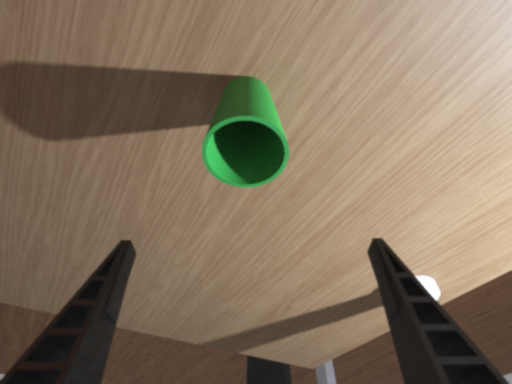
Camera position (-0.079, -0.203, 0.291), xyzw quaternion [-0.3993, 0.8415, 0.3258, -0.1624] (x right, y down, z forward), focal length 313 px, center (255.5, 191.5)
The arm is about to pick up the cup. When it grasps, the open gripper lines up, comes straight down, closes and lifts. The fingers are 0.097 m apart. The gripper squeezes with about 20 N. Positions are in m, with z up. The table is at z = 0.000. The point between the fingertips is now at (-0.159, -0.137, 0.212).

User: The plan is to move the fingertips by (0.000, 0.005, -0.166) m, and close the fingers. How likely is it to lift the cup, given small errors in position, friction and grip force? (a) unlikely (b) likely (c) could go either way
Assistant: a
